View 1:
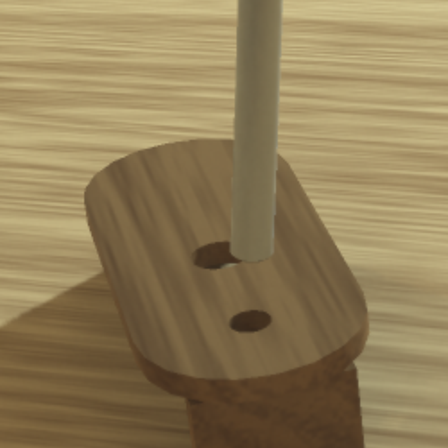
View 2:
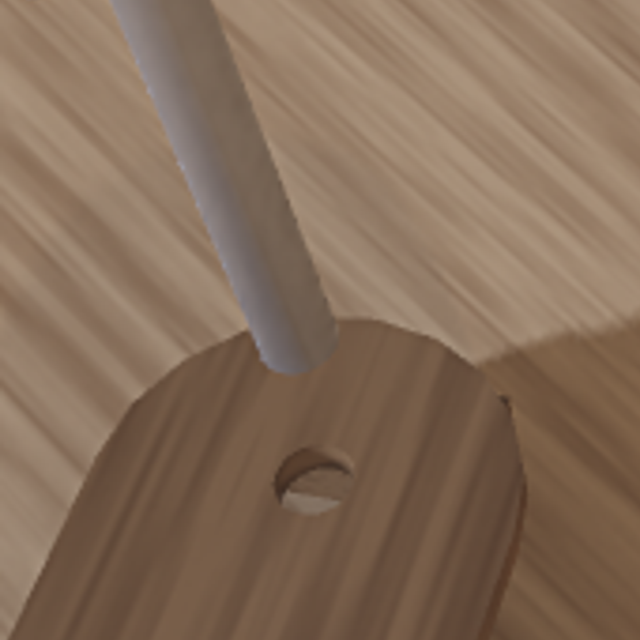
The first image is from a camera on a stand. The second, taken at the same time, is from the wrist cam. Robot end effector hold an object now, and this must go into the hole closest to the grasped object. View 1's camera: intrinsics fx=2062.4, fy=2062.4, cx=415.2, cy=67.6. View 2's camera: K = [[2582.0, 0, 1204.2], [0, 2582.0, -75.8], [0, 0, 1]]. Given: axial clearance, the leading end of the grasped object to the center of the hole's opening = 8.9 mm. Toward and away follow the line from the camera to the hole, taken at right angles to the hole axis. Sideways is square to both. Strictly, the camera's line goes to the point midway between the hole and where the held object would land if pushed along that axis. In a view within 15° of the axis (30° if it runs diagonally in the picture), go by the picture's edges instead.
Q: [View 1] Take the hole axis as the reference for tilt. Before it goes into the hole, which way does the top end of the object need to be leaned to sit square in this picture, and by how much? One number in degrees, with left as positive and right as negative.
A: 7°
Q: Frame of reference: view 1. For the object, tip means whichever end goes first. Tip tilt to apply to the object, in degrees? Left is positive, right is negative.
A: -7°
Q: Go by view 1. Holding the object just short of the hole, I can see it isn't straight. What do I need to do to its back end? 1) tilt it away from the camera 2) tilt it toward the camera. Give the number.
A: 1
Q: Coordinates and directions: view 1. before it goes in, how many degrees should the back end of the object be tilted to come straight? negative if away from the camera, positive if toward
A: -2°
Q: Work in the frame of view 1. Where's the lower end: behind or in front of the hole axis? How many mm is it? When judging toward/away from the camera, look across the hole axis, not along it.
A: In front, 3 mm
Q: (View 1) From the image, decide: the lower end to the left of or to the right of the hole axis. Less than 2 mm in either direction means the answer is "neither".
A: neither
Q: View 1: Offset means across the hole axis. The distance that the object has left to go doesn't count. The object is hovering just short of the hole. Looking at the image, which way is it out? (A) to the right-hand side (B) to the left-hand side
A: A
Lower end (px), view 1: (251, 253)
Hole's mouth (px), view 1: (250, 321)
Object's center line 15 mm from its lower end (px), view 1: (256, 112)
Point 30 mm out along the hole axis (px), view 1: (216, 40)
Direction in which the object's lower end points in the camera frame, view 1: [-0.06, 0.91, 0.42]
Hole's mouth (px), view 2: (314, 479)
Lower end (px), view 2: (302, 346)
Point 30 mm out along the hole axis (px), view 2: (221, 158)
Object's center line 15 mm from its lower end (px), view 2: (227, 163)
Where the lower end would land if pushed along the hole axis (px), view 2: (325, 432)
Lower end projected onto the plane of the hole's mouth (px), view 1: (261, 334)
